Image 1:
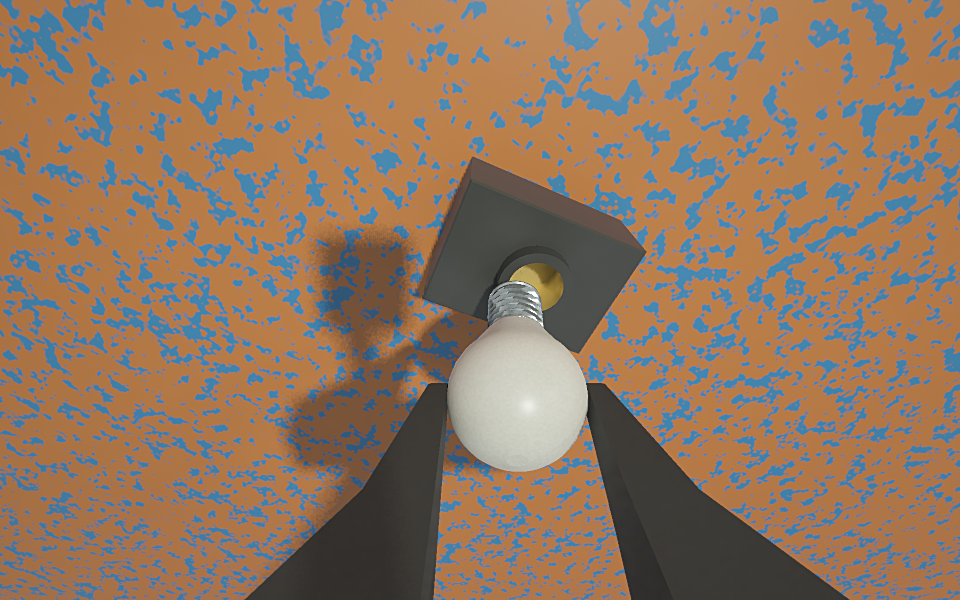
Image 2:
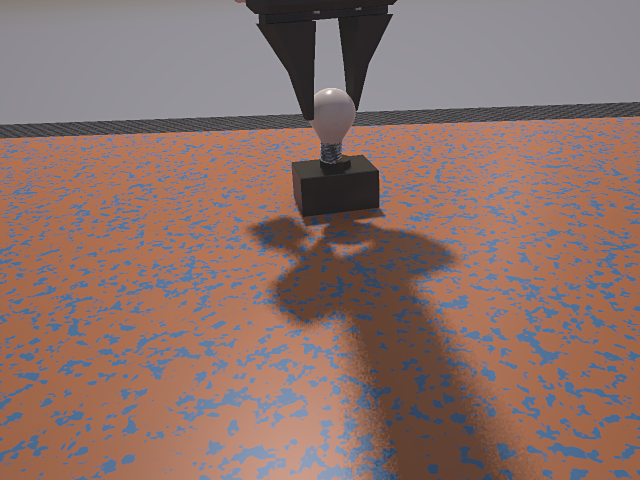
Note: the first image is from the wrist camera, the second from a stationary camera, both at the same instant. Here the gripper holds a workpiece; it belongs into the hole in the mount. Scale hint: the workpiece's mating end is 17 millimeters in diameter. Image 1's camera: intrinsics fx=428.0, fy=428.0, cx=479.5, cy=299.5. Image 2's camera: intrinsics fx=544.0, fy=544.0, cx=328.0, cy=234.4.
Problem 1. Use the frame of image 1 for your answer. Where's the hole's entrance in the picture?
[535, 288]
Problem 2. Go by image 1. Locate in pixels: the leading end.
[514, 300]
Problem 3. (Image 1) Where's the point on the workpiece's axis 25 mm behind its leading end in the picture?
[515, 358]
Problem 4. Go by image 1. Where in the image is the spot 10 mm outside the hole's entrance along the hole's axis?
[539, 304]
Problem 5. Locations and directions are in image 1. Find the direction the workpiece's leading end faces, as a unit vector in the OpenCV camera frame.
[0.05, -0.64, 0.76]
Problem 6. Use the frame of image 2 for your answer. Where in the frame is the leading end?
[330, 159]
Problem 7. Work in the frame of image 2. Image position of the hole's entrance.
[335, 158]
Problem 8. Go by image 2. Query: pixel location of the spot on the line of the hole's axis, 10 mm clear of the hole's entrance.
[334, 146]
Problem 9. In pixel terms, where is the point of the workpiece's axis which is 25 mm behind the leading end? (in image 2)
[331, 129]
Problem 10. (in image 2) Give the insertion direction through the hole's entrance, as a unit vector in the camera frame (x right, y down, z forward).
[0.04, 0.91, 0.42]
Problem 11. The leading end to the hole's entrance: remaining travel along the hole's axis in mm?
2 mm
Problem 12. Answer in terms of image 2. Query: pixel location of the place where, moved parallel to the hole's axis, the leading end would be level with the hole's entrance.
[330, 161]
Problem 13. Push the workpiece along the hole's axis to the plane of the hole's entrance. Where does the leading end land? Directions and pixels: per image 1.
[514, 297]
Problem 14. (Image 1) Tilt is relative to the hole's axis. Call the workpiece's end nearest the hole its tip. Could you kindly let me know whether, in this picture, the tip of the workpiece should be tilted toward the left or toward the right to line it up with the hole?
The tip should be tilted toward the left.
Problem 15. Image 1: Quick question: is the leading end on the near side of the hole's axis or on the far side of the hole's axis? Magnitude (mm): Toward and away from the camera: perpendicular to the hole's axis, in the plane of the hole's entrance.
2 mm to the far side
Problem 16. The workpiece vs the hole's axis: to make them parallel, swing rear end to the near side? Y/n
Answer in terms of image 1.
yes
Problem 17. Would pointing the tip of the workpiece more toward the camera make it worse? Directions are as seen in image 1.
Yes
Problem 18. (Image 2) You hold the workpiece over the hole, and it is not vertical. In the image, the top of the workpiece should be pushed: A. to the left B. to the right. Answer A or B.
A
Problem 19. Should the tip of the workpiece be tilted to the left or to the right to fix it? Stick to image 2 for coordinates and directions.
The tip should be tilted to the right.
